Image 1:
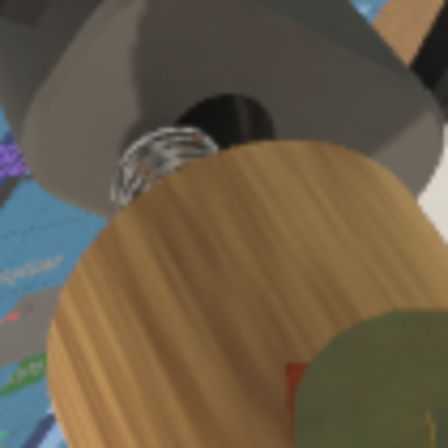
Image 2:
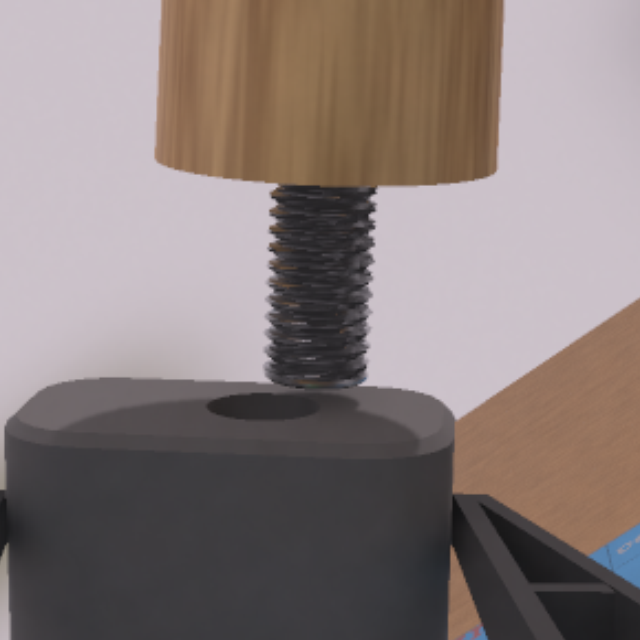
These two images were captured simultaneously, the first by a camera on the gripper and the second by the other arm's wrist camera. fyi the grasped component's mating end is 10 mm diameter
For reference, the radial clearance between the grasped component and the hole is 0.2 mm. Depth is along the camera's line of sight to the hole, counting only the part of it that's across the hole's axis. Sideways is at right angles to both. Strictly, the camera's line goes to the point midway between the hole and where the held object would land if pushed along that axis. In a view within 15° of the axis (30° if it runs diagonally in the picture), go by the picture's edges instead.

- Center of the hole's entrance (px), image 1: (218,146)
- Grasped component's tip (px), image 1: (165,174)
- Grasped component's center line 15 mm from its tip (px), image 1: (225,283)
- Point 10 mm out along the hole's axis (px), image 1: (261,216)
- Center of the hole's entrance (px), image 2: (263,406)
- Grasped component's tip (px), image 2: (315,377)
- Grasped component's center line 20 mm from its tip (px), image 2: (324,160)
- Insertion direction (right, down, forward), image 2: [0.00, 0.97, 0.23]
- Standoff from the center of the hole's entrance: 2 mm
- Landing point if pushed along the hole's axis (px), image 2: (315,399)
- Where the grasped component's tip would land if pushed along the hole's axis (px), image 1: (157,160)
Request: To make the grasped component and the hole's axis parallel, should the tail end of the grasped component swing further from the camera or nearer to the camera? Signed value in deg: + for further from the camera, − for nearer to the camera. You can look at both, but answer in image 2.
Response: 1
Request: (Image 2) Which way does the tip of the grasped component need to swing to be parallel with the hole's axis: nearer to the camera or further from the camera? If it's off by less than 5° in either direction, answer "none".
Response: none
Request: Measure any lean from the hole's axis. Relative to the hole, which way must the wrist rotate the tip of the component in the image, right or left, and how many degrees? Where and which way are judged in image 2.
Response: Right, 2 degrees
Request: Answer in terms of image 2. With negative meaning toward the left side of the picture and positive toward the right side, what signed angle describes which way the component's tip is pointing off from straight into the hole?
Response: -2°
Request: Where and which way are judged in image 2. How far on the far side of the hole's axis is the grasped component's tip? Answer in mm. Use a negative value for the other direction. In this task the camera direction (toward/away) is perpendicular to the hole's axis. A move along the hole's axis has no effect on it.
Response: 3
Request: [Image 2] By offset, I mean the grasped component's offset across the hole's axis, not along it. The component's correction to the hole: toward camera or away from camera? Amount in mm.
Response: Toward camera, 3 mm.
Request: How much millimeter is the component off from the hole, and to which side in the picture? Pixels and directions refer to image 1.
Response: 5 mm to the left
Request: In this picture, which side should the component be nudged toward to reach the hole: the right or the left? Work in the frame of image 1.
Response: It should be nudged toward the right.
